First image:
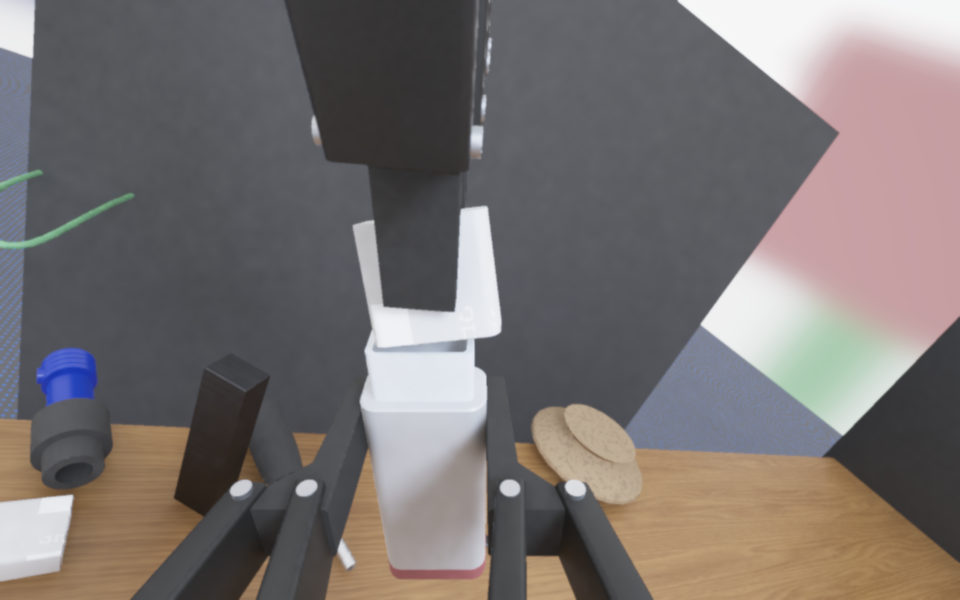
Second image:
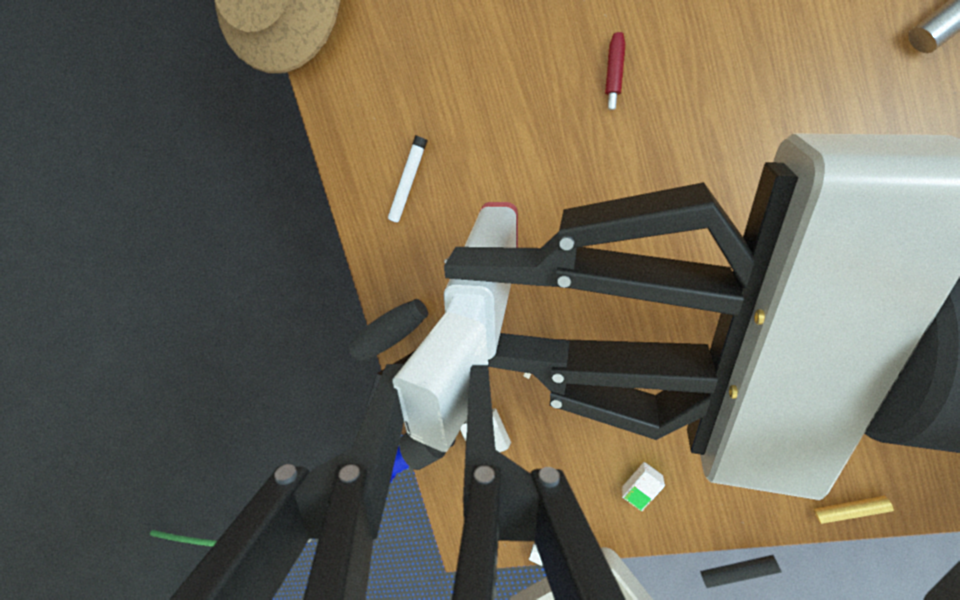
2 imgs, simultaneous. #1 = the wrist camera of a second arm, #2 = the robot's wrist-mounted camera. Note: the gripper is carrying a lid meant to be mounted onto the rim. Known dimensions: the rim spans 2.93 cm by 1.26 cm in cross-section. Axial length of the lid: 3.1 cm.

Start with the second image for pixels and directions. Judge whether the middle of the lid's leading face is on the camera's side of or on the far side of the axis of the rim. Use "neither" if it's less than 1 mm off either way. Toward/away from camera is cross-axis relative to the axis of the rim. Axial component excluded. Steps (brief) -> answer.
The second image: leading end at [467, 349], rim at [461, 351]
The first image: leading end at [440, 332], rim at [421, 340]
Let g be the gap along the axis, d the offset away from the second image's camera, and s the offset to the right in the second image
s ≈ 1.9 mm
In the second image it looks -1.5 mm out along the axis: 0.66 g + 0.75 d - 0.01 s = -1.5
In the first image it looks 5.2 mm across the axis (right is positive): -0.9 d - 0.44 s = 5.2
Solving: g = 5.4 mm, d = -6.7 mm
Answer: camera's side
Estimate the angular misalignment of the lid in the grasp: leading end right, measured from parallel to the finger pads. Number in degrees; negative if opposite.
26
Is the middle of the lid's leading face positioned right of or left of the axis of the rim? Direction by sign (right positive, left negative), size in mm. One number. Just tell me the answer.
1.9
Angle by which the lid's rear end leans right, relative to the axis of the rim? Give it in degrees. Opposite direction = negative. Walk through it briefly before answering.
Leading end at [467, 349]
30 mm back along its center line: [423, 414]
If it were straight, that would be at [448, 412]
The difference has a component of 23.8 px left
At about 3.27 px/mm, that's 23.8 / 3.27 = 7.3 mm
Its rear end leans asin(7.3 / 30) = 14° that way, so its leading end points right
Answer: -14
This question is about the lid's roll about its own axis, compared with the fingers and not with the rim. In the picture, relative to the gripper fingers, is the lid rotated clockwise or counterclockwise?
It's rotated counterclockwise.
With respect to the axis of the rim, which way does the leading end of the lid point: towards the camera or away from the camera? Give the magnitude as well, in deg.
towards, 12°
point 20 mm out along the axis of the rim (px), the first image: [416, 277]
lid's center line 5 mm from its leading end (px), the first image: [437, 314]
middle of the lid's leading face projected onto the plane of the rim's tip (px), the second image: [470, 340]
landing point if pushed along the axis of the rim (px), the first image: [441, 348]
